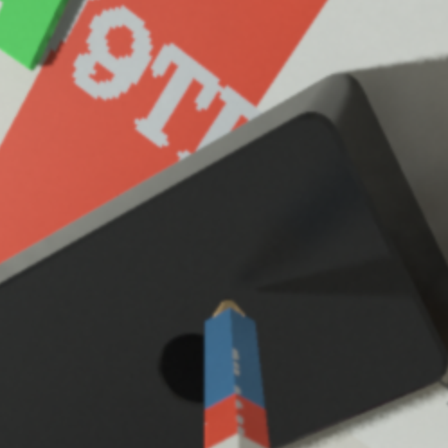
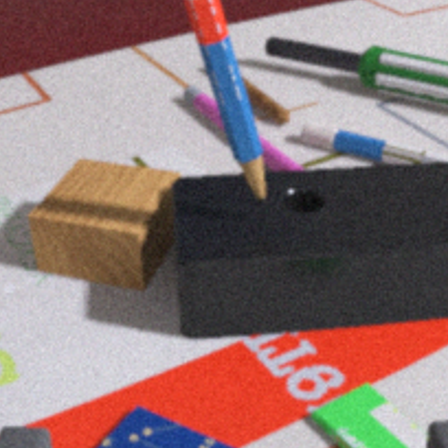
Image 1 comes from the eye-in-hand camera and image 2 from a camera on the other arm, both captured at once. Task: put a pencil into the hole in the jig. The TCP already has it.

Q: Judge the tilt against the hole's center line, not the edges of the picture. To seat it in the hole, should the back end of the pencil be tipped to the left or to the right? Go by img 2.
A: right
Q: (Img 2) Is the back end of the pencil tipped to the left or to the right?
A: left
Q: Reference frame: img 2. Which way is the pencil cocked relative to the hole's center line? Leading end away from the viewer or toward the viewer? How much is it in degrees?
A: toward, 1.4°
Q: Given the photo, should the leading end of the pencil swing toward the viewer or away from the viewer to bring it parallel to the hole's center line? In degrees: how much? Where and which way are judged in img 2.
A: away, 1.4°
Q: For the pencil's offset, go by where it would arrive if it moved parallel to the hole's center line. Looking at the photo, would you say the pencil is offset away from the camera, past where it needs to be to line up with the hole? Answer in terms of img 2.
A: No
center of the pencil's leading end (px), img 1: (227, 299)
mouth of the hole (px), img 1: (195, 369)
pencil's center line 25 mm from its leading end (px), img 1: (230, 354)
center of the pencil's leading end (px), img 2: (264, 209)
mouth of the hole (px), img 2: (303, 200)
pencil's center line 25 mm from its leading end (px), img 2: (240, 128)
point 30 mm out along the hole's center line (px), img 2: (306, 105)
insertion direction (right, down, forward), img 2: [0.01, 0.85, 0.52]
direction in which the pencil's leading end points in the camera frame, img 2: [0.26, 0.84, 0.47]
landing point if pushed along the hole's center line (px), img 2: (264, 219)
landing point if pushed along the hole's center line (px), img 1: (232, 291)
